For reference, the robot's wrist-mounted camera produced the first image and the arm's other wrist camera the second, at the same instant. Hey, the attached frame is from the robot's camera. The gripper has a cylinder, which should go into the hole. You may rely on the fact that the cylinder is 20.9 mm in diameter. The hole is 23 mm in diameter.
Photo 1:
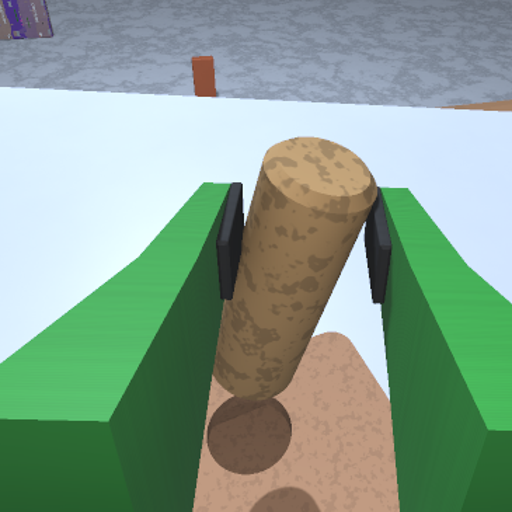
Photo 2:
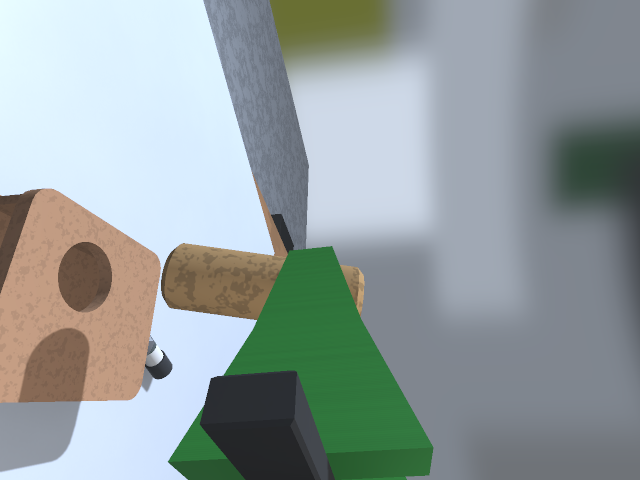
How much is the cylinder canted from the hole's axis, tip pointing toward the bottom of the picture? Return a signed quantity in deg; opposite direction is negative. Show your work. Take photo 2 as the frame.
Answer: Tip at (172, 274)
50 mm back along its center line: (328, 296)
If it were straight, that would be at (328, 265)
The difference has a component of 32.0 px toward the bottom of the picture
At about 3.23 px/mm, that's 32.0 / 3.23 = 9.9 mm
Its back end leans asin(9.9 / 50) = 11° that way, so its tip points toward the top of the picture
=> -11
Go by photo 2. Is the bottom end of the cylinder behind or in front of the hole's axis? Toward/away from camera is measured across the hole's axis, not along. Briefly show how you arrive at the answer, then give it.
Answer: Photo 2: tip at (172, 274), hole at (87, 276)
Photo 1: tip at (251, 363), hole at (249, 430)
Let g be the gap along the axis, d the offset away from photo 2's camera, and s the offset downward in photo 2
s ≈ 1.0 mm
In photo 2 it looks 22.9 mm out along the axis: 0.77 g + 0.64 d = 22.9
In photo 1 it looks 1.2 mm across the axis (right is positive): 0.8 d + 0.6 s = 1.2
Solving: g = 29.1 mm, d = 0.7 mm
=> behind
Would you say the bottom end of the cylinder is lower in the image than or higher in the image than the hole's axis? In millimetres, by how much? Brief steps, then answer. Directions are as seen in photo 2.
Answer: Tip at (172, 274), hole at (87, 276)
Gap along the axis ≈ 29.3 mm
Pushed straight in, it lands at (89, 279)
Its miss has a component of 3.1 px toward the bottom of the picture
Scale that way ≈ 3.06 px/mm
Offset = 3.1 / 3.06 = 1.0 mm
=> lower, 1.0 mm
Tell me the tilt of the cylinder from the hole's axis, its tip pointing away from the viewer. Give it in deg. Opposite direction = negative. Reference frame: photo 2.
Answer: -8
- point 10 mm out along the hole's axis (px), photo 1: (248, 409)
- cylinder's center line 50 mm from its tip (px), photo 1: (308, 207)
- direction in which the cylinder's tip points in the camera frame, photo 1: [-0.28, 0.78, 0.56]
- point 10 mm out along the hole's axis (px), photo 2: (115, 275)
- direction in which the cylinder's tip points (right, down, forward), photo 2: [-0.99, -0.14, -0.01]
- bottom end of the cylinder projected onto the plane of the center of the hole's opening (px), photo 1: (254, 431)
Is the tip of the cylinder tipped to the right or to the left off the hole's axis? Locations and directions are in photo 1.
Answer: left
